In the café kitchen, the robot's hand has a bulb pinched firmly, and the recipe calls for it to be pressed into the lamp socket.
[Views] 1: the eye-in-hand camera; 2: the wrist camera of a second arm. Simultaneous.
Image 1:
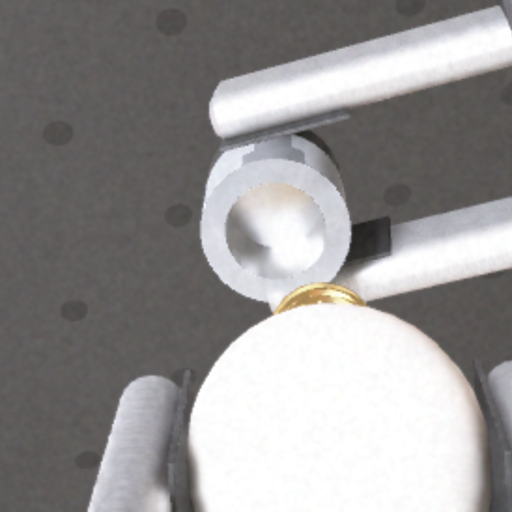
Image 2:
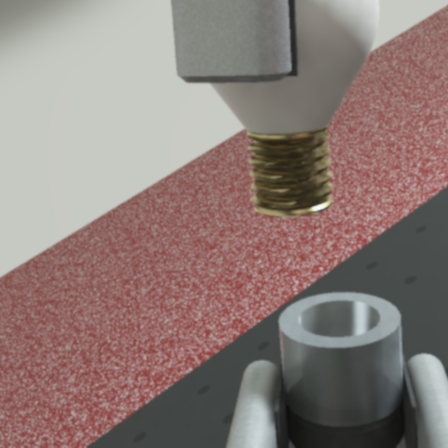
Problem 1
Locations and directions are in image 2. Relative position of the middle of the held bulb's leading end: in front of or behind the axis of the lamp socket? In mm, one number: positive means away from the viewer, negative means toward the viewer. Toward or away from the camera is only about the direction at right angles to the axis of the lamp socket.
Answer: -4

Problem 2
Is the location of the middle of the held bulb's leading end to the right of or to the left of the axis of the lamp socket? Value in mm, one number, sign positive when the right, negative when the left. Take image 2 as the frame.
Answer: -7

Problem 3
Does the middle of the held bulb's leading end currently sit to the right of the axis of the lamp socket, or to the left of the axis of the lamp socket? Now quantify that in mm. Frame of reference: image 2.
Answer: 7 mm left

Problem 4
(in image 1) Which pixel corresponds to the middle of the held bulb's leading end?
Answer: (323, 330)

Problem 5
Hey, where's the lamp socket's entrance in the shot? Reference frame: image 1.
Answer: (275, 231)

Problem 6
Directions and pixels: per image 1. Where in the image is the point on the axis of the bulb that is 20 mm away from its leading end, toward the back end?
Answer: (331, 402)

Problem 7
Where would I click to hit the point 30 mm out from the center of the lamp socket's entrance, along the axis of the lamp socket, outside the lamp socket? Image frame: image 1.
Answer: (277, 312)

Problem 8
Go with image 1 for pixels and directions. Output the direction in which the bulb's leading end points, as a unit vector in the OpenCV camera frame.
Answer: [0.07, -0.16, 0.98]

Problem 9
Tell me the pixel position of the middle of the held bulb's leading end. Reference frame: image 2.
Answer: (293, 205)

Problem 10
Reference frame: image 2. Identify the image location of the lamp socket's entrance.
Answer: (339, 317)

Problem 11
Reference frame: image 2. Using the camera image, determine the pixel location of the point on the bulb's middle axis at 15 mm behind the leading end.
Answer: (287, 118)

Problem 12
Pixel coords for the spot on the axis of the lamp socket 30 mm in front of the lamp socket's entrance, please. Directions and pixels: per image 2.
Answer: (329, 158)

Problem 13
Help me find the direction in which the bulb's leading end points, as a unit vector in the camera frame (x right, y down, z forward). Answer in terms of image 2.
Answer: [0.07, 0.97, 0.23]

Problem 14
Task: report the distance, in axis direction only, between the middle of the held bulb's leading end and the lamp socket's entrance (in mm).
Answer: 23

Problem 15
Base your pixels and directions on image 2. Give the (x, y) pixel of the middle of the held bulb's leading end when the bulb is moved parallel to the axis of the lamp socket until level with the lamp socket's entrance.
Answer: (302, 330)

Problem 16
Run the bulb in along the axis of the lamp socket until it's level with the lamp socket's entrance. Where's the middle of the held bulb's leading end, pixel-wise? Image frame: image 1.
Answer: (316, 265)
